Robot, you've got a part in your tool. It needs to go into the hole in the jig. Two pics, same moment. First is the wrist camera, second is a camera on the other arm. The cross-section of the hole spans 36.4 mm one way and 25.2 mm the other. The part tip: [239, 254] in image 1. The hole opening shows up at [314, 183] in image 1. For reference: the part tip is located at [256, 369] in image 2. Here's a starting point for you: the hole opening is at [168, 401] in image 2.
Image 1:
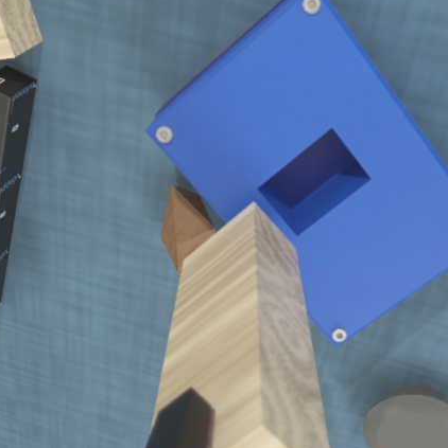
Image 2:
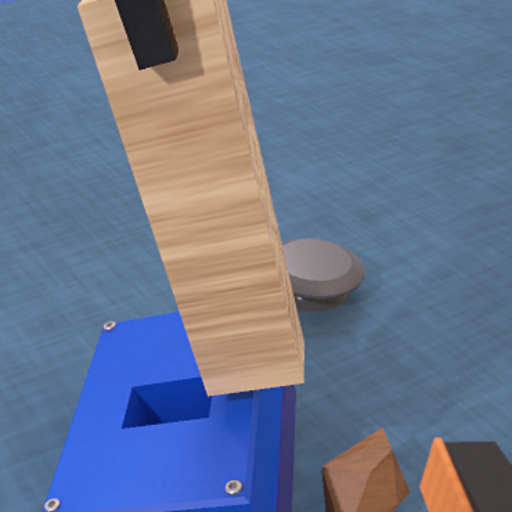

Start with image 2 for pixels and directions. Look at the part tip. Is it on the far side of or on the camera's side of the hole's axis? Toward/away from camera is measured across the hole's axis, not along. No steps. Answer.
Camera's side

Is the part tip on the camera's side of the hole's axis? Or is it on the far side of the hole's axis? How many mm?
Camera's side, 11.3 mm

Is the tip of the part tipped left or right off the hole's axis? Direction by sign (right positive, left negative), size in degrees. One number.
-2

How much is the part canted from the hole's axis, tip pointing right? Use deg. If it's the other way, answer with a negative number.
-2

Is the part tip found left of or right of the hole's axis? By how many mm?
Right, 36.7 mm

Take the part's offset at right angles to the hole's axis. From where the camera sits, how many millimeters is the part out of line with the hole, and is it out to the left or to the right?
36.7 mm, to the right

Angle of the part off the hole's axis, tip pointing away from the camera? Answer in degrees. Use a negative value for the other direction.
-2

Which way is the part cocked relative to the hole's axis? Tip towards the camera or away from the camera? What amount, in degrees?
Towards, 2°

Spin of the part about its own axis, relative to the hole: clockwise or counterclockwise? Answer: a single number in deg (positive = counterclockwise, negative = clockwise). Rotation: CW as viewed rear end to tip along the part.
1
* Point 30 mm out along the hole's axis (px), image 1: [320, 205]
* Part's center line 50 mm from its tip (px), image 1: [238, 312]
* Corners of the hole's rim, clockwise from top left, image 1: [256, 188], [332, 127], [371, 179], [297, 236]
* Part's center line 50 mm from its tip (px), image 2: [225, 256]
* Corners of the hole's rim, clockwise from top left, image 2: [132, 386], [215, 374], [209, 417], [121, 429]
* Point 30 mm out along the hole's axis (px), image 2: [144, 344]
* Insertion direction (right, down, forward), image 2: [0.30, 0.73, 0.61]
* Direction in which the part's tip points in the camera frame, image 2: [0.28, 0.76, 0.59]
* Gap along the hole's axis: 9.2 mm
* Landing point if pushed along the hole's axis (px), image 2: [262, 386]
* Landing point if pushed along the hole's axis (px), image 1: [240, 246]

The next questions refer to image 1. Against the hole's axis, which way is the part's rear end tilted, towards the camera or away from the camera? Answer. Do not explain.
Away

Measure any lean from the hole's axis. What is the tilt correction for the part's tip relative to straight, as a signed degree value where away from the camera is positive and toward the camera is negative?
+3°

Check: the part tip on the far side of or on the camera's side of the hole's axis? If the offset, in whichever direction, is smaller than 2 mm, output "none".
Far side

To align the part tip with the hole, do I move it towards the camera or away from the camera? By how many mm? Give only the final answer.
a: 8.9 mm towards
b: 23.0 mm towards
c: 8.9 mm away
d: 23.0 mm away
b
